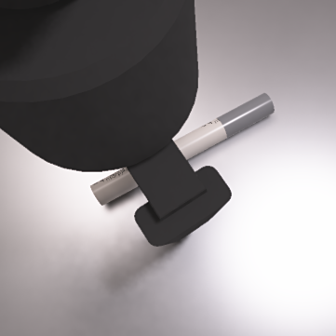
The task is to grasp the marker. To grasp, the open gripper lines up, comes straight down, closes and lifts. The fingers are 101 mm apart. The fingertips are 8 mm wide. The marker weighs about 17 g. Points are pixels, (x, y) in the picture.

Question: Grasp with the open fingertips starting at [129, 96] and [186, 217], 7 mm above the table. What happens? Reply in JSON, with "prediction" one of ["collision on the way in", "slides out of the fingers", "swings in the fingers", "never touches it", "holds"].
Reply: {"prediction": "holds"}
